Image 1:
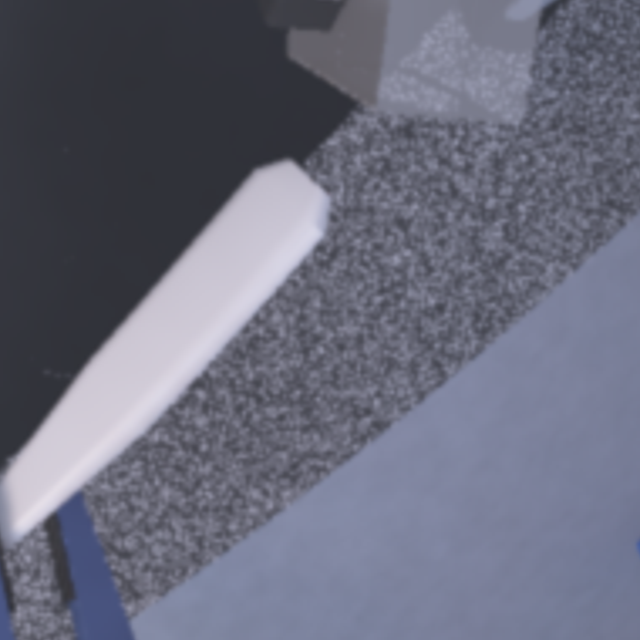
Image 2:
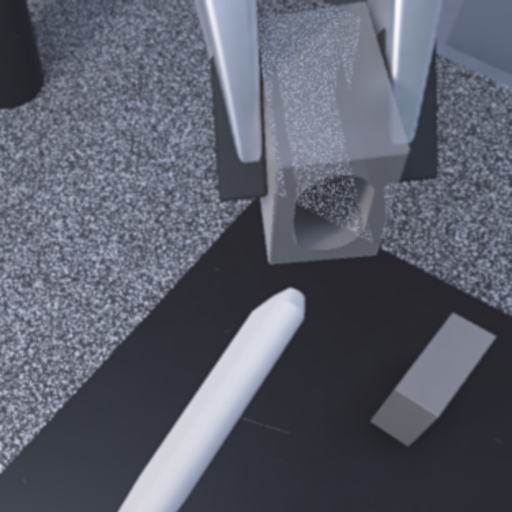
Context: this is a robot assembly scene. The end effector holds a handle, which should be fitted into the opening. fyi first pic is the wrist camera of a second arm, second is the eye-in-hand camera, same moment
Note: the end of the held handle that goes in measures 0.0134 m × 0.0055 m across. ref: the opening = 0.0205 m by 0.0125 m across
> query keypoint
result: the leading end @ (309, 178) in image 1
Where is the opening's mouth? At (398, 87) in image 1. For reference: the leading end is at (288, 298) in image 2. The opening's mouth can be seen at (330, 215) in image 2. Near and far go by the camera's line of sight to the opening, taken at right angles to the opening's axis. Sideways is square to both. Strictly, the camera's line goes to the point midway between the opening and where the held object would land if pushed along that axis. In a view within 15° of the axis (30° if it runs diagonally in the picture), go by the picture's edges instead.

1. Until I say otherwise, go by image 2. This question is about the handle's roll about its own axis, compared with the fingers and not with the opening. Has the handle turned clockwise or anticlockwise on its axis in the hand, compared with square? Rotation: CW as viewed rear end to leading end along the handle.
Clockwise
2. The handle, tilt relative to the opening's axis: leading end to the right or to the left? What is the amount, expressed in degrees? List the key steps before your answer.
Leading end at (288, 298)
30 mm back along its center line: (195, 436)
If it were straight, that would be at (312, 465)
The difference has a component of 111.1 px to the left
At about 6.54 px/mm, that's 111.1 / 6.54 = 17.0 mm
Its rear end leans asin(17.0 / 30) = 35° that way, so its leading end points to the right
Answer: 35° right
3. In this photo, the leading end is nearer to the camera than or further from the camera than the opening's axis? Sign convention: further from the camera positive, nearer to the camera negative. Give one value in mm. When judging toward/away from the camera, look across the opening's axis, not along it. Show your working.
Image 2: leading end at (288, 298), opening at (330, 215)
Image 1: leading end at (309, 178), opening at (398, 87)
Let g be the gap along the axis, d the offset away from image 2's camera, and s the offset to the right in image 2
s ≈ -9.2 mm
In image 2 it looks 12.4 mm out along the axis: 0.79 g + 0.61 d + 0.03 s = 12.4
In image 1 it looks 13.7 mm out along the axis: 0.98 g - 0.18 d - 0.06 s = 13.7
Solving: g = 13.9 mm, d = 2.8 mm
Answer: 2.8
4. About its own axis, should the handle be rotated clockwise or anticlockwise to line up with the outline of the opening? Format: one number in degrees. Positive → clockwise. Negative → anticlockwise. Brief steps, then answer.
Across its leading end, its midline runs from (280, 292) to (295, 304)
Matched to the opening, that would run from (279, 294) to (297, 302)
So it's rolled about 29° clockwise
Answer: -29
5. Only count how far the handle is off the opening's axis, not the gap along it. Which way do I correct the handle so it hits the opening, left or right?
right
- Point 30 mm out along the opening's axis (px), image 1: (359, 305)
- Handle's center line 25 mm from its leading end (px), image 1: (187, 318)
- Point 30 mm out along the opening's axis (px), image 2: (361, 367)
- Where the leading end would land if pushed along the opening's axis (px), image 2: (279, 235)
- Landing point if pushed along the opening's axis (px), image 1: (323, 73)
